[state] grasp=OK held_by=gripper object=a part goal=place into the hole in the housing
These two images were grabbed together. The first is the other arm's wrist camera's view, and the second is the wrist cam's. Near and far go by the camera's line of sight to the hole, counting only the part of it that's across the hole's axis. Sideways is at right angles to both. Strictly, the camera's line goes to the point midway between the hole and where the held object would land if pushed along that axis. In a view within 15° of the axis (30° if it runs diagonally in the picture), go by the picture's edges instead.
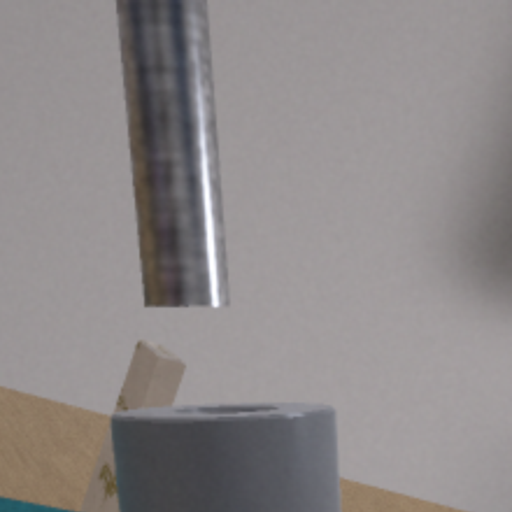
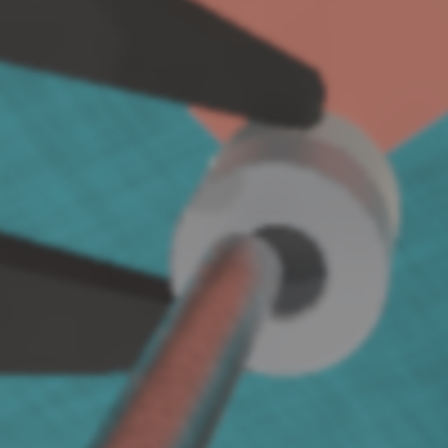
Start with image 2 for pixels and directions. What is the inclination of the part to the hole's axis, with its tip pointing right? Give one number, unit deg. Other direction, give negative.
+1.4

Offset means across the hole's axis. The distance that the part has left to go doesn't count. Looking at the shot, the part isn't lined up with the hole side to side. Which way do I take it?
Right

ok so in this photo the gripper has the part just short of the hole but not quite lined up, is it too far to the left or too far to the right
too far to the left

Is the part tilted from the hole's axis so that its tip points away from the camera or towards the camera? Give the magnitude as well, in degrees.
towards, 0.7°

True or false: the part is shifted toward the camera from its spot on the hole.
True

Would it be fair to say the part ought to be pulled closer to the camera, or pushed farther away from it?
pushed
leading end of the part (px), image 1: [188, 306]
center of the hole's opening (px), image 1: [226, 409]
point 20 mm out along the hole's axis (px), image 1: [212, 231]
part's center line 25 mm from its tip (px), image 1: [167, 63]
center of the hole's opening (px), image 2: [278, 271]
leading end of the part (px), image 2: [241, 273]
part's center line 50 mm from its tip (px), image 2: [162, 425]
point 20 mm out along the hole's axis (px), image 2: [261, 320]
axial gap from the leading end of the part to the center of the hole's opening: 11.7 mm
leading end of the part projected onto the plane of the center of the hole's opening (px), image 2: [252, 246]
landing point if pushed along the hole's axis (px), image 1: [196, 411]
